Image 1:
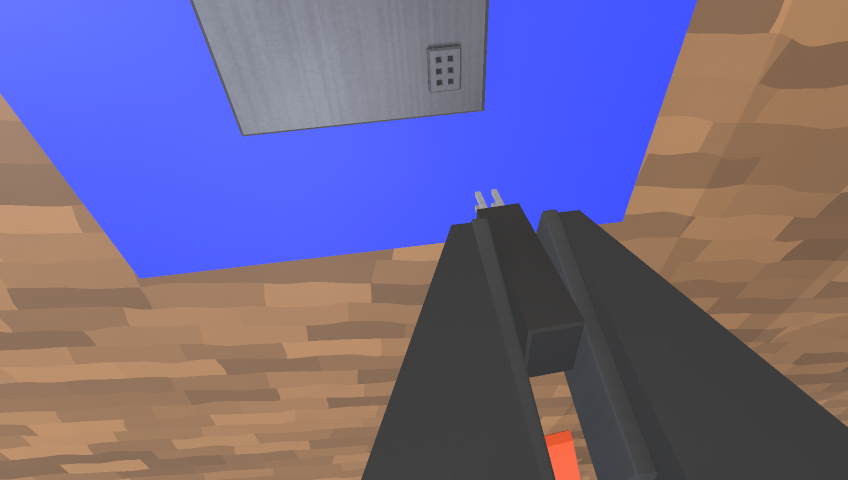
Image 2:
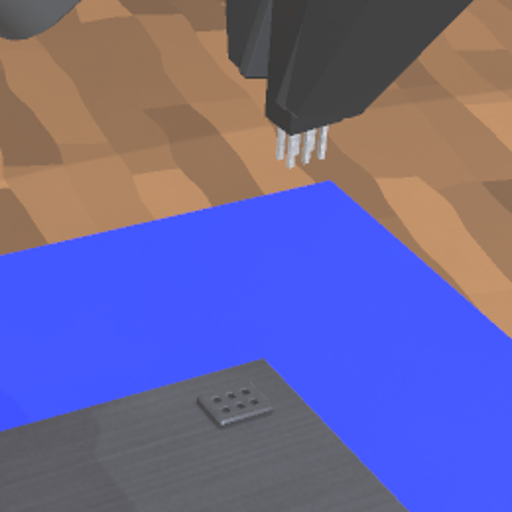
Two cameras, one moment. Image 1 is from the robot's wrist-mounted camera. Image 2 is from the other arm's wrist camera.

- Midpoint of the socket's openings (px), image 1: (445, 70)
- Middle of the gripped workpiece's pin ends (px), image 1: (485, 206)
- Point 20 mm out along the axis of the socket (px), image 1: (460, 116)
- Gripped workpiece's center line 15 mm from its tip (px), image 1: (515, 271)
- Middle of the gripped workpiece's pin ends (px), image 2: (300, 157)
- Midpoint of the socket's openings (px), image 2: (235, 400)
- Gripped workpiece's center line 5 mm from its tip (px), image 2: (302, 125)
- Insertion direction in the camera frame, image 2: [-0.09, 0.79, 0.60]
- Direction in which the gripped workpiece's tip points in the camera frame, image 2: [0.00, 0.80, 0.60]
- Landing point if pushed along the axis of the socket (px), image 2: (253, 394)
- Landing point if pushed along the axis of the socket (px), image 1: (445, 85)
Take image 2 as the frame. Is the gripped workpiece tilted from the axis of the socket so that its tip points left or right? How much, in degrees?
5 deg right
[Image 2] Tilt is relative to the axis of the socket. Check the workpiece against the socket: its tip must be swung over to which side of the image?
Left
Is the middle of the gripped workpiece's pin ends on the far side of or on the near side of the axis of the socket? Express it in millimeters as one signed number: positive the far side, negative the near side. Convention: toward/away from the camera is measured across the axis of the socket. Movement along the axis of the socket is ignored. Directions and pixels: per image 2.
2.1
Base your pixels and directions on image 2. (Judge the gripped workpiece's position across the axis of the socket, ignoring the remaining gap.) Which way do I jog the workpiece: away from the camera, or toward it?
toward
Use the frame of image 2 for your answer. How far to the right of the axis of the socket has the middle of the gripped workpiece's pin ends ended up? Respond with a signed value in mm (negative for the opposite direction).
2.5
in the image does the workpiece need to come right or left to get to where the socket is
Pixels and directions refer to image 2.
left
